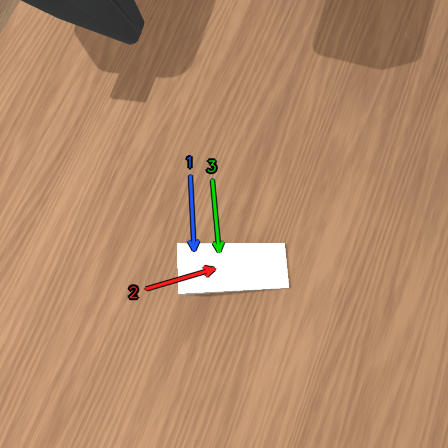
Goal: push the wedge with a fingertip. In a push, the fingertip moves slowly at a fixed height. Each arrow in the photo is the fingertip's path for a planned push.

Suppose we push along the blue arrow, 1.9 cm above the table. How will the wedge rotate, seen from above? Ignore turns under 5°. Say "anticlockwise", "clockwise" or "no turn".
anticlockwise
